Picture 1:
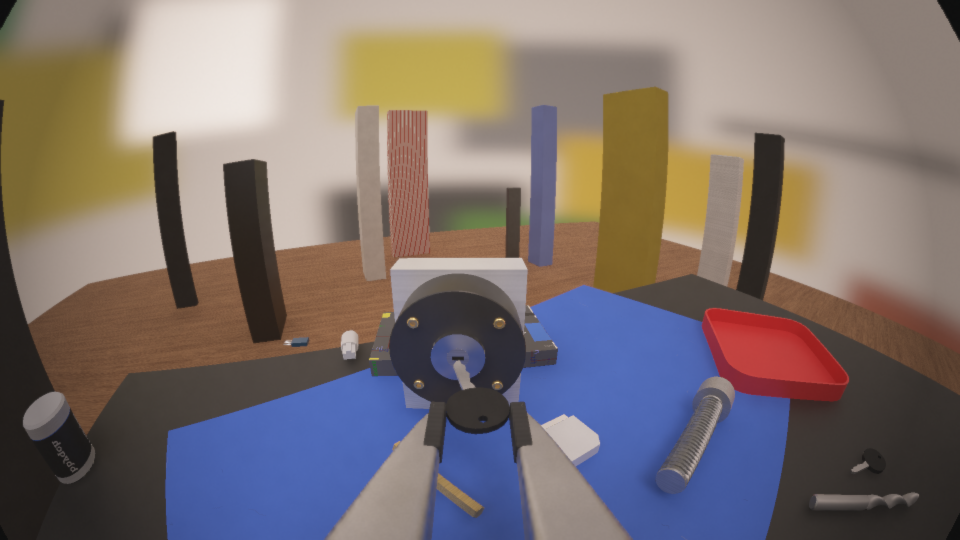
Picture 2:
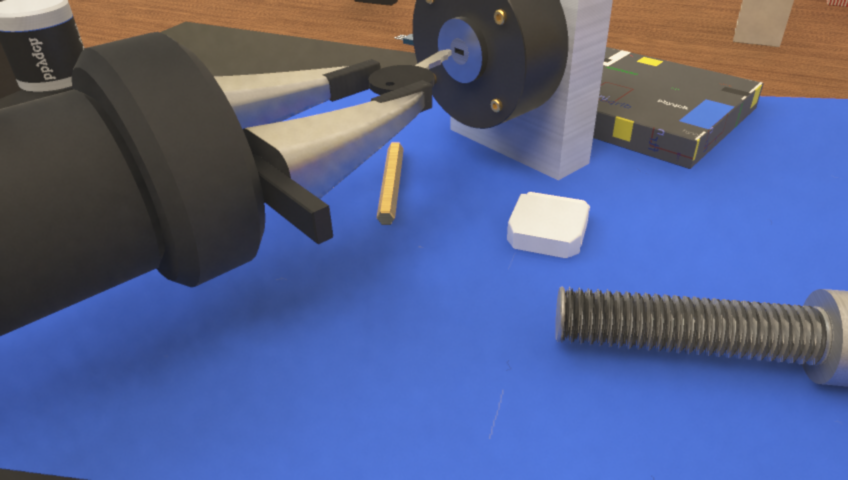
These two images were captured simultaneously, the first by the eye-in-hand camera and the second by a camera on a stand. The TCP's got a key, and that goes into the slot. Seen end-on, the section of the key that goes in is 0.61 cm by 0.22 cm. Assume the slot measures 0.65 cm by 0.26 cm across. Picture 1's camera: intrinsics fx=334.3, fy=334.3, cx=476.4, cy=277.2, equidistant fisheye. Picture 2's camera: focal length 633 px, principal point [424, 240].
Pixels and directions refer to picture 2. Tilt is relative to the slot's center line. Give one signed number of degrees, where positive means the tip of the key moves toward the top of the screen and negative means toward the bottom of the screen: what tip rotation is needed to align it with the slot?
-7.2
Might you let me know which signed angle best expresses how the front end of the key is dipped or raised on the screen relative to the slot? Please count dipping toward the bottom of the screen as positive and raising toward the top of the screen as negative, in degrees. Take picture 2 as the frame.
-7.2°
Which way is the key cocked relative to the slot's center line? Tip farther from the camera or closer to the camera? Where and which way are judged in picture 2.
Farther
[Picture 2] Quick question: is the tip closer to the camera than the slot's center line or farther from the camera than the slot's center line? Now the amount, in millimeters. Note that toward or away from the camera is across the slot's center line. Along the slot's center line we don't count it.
Closer, 1.1 mm
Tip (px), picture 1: [458, 362]
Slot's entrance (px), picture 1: [457, 358]
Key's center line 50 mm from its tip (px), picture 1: [485, 428]
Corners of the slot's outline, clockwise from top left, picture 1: [451, 356], [463, 356], [463, 360], [451, 360]
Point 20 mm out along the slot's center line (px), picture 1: [455, 379]
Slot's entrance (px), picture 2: [459, 51]
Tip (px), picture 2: [449, 52]
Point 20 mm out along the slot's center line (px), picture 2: [426, 62]
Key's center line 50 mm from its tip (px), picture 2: [384, 91]
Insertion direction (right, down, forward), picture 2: [0.76, -0.40, 0.52]
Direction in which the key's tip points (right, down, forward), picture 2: [0.55, -0.51, 0.66]
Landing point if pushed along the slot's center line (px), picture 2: [460, 48]
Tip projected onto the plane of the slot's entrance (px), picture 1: [458, 356]
